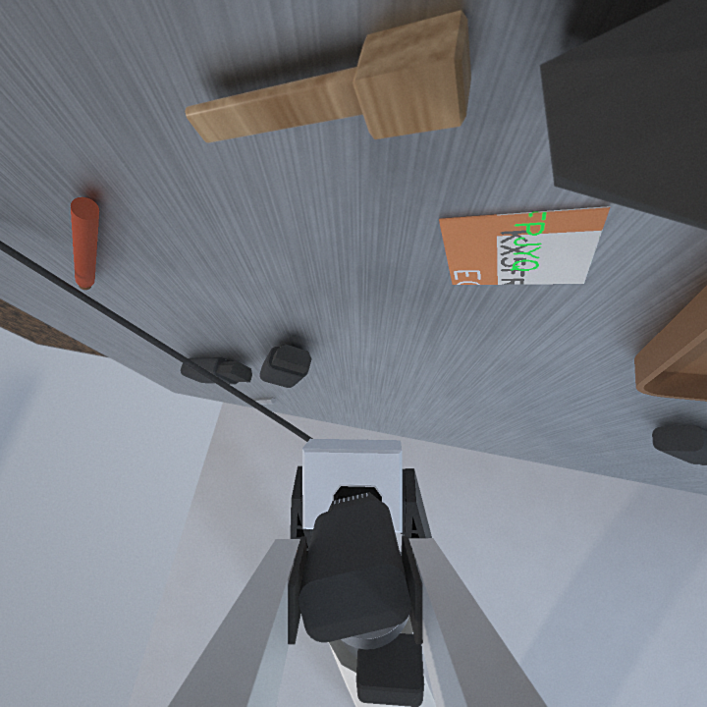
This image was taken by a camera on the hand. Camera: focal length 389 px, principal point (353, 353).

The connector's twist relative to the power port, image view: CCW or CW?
CCW

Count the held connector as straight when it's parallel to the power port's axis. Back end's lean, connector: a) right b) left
a

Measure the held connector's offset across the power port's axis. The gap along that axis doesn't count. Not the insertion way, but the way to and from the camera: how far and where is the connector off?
4 mm too close to the camera

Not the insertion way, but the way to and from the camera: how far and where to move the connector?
4 mm farther from the camera

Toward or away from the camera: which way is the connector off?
Toward the camera

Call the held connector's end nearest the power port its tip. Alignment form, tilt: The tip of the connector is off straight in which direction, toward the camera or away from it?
The tip is off straight by 2° away from the camera.
